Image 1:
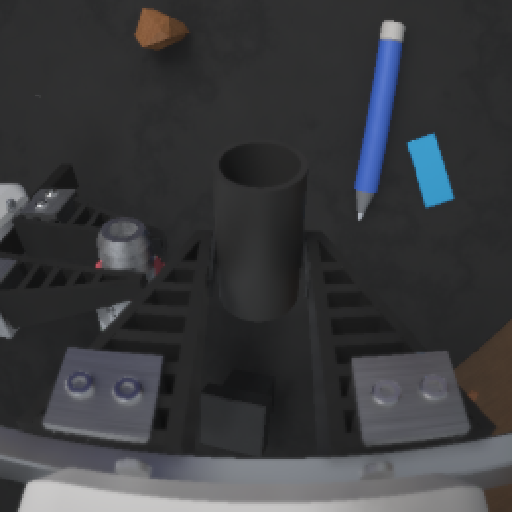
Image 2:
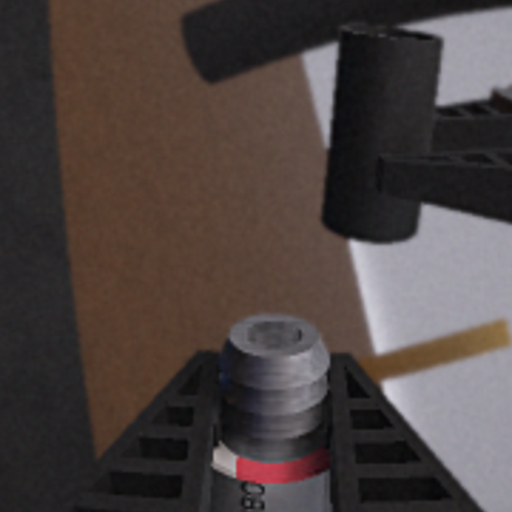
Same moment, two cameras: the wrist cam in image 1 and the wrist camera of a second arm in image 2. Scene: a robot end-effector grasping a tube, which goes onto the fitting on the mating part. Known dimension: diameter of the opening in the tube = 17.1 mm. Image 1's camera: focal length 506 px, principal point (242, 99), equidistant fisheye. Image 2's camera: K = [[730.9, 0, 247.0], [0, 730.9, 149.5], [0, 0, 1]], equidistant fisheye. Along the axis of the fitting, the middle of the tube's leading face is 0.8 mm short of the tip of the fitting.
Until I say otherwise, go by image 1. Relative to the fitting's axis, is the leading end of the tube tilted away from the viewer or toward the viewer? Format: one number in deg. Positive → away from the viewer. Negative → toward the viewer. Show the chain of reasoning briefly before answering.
If it were straight, the tube would be seen about 46° from end-on
It's seen about 42° from end-on
Its rear end leans 46 - 42 = 4° toward the viewer, so its leading end points away from the viewer
Final answer: 4
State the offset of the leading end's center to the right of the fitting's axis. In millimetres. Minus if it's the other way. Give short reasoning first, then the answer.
Leading end at (258, 292), fitting at (122, 229)
Gap along the axis ≈ 0.8 mm
Pushed straight on, it lands at (258, 294)
Its miss has a component of 131.2 px to the right
Scale that way ≈ 3.66 px/mm
Offset = 131.2 / 3.66 = 35.8 mm
Final answer: 35.8
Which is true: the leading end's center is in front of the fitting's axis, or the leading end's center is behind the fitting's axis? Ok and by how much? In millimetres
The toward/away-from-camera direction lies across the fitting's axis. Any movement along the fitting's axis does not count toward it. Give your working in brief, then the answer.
Image 1: leading end at (258, 292), fitting at (122, 229)
Image 2: leading end at (369, 225), fitting at (273, 334)
Let g be the gap along the axis, d the offset away from image 1's camera, and s the offset to the right in image 1
s ≈ 35.8 mm
In image 1 it looks -20.4 mm out along the axis: 0.81 g + 0.58 d - 0.09 s = -20.4
In image 2 it looks 18.8 mm across the axis (right is positive): -0.95 d - 0.3 s = 18.8
Solving: g = 1.1 mm, d = -31.1 mm
Final answer: in front, 31.1 mm
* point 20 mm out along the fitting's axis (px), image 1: (115, 171)
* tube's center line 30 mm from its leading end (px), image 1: (259, 197)
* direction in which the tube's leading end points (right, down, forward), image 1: [0.01, 0.90, 0.43]
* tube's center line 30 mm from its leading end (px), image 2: (386, 78)
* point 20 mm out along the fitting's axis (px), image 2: (276, 205)
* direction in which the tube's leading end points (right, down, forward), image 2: [-0.07, 0.96, 0.28]
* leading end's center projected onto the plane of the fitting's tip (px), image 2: (369, 228)
